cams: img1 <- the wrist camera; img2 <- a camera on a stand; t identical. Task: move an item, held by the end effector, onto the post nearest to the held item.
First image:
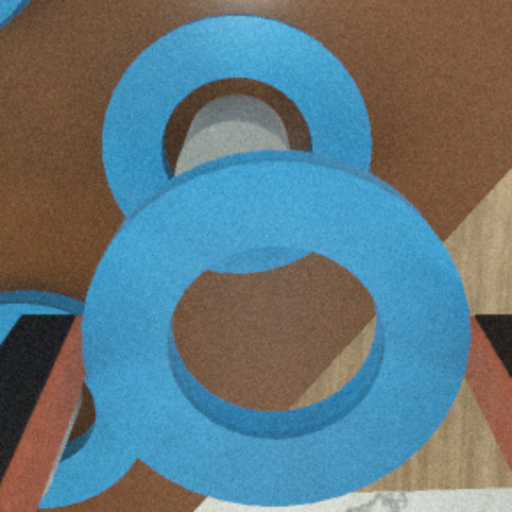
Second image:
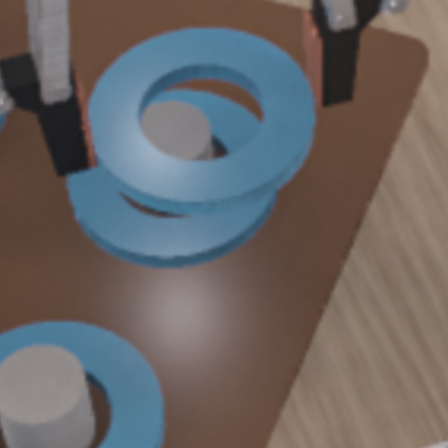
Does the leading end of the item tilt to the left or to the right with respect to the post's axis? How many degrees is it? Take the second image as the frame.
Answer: 0°
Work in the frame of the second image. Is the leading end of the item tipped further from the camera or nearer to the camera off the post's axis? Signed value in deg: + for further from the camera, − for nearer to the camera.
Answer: -1
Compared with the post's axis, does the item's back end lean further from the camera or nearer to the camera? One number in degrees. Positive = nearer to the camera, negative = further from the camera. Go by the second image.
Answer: -1
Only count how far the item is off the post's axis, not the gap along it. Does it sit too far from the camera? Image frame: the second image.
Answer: No.
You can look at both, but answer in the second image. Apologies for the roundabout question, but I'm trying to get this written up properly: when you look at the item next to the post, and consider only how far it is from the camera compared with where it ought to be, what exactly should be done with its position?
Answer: Move it farther from the camera
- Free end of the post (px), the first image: [235, 179]
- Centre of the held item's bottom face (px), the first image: [274, 323]
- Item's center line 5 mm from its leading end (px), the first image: [275, 341]
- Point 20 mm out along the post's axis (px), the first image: [232, 222]
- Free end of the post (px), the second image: [168, 133]
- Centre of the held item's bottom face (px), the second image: [203, 126]
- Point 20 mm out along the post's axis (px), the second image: [162, 89]
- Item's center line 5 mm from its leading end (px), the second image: [201, 114]
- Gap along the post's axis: 21.8 mm
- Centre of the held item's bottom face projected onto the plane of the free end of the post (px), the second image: [208, 173]
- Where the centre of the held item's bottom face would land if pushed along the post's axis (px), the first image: [269, 260]
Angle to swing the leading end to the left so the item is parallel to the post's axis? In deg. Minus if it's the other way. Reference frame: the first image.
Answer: 0
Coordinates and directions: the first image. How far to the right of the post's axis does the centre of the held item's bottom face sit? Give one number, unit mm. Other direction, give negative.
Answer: 6.5
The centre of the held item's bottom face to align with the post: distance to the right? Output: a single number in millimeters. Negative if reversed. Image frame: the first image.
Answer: -6.5
